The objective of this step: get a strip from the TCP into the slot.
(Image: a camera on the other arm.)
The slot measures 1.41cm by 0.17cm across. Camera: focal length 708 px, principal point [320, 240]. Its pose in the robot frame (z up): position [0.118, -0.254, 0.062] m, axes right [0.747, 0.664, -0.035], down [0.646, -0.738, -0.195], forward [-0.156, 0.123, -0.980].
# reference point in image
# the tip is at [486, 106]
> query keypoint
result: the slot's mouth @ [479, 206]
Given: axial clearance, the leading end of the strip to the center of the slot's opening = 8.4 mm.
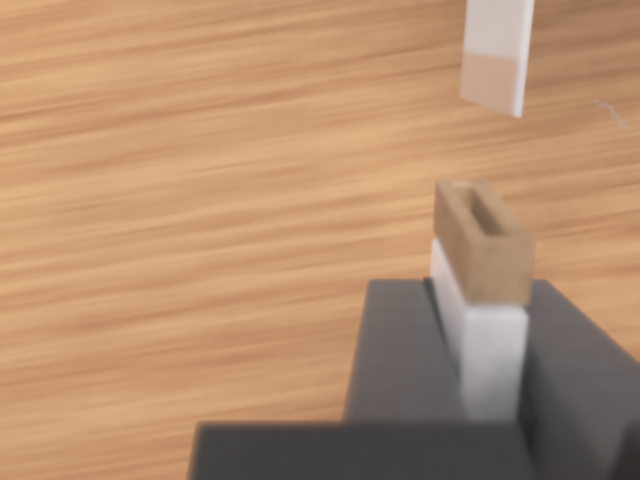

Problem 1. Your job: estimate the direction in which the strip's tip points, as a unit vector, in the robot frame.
[0.55, -0.69, -0.47]

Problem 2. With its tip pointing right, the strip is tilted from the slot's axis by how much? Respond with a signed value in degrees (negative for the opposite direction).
-1

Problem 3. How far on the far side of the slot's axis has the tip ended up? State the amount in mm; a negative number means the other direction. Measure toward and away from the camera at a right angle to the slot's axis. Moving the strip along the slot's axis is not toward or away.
0.3

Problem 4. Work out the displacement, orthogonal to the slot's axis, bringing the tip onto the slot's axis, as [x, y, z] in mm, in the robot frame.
[0.1, -0.1, 0.2]

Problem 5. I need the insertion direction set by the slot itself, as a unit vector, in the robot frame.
[0.55, -0.65, -0.53]

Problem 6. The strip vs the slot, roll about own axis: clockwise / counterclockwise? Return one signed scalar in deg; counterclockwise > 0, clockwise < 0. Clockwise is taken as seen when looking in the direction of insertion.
7

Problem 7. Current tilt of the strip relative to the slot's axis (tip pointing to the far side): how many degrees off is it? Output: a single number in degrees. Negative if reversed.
-4

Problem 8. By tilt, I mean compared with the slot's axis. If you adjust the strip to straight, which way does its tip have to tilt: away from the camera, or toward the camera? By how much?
Away from the camera, 4 degrees
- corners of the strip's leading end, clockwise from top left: [459, 97], [464, 98], [520, 116], [514, 116]
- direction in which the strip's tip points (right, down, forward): [-0.03, 0.96, 0.29]
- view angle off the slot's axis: 73°
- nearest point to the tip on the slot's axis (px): [487, 106]
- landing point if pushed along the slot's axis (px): [478, 205]
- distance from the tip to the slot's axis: 0.3 mm
